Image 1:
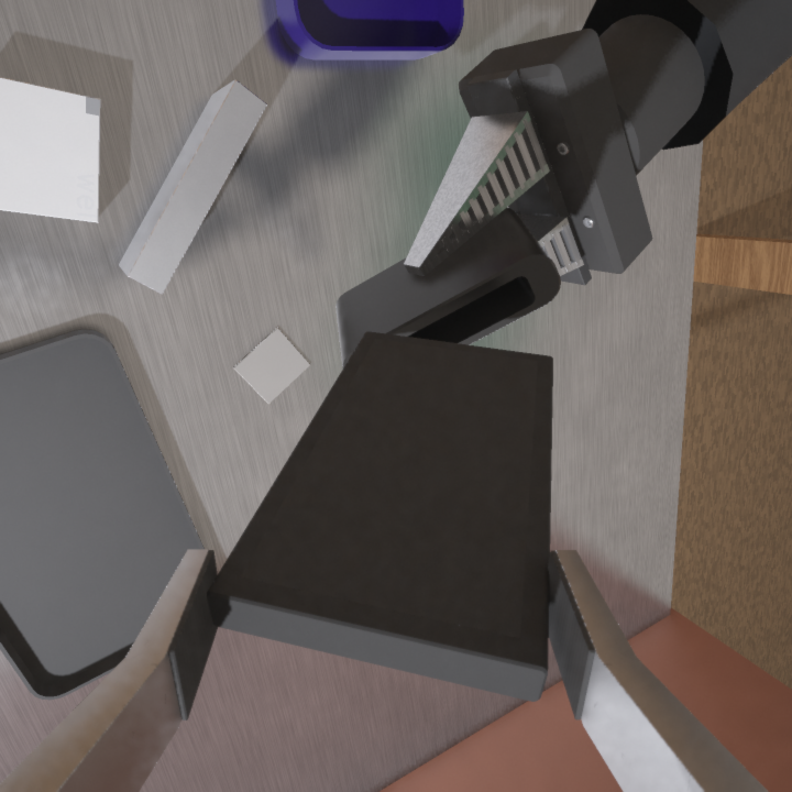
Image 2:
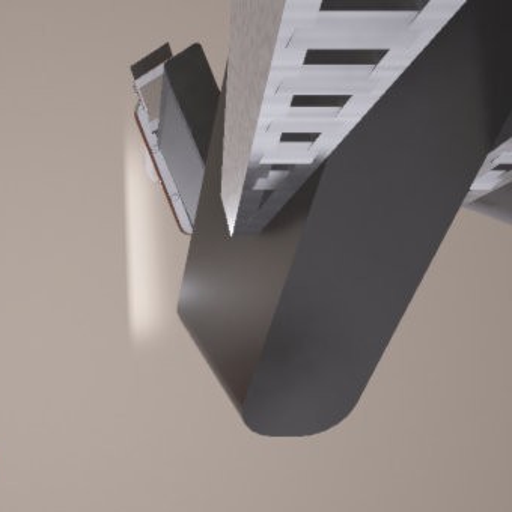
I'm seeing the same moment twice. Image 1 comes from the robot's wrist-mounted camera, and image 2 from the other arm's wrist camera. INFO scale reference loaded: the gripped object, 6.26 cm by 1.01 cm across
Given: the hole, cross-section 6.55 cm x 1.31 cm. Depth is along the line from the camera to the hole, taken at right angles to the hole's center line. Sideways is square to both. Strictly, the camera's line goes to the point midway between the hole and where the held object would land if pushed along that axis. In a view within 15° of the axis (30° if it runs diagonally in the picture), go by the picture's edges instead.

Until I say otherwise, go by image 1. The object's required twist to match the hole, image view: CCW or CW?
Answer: CCW
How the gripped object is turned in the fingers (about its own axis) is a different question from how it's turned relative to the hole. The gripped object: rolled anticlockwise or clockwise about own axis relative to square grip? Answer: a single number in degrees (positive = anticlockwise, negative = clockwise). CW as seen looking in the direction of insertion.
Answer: -1
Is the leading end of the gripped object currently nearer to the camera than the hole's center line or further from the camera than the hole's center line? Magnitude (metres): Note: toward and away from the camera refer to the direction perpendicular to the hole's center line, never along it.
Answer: nearer, 0.0029 m
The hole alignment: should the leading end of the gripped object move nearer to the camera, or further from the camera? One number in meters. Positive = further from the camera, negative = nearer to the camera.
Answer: 0.0029
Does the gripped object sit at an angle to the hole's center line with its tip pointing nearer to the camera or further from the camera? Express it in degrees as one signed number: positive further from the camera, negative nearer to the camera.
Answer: 13
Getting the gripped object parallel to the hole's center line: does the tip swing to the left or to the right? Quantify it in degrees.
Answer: left, 17 deg
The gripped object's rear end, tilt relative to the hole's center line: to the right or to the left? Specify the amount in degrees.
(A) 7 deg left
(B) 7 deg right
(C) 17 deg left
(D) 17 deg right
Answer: C
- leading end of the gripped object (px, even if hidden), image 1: [455, 356]
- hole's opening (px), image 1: [447, 332]
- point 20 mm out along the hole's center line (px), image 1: [459, 363]
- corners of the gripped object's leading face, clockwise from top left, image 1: [366, 331], [552, 356], [547, 381], [365, 355]
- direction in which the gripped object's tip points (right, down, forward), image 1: [0.23, -0.53, 0.82]
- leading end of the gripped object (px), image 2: [226, 163]
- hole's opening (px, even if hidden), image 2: [245, 176]
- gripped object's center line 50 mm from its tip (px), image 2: [204, 181]
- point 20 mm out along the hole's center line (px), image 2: [214, 162]
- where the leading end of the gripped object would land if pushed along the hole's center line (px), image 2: [257, 176]
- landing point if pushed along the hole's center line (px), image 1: [444, 326]
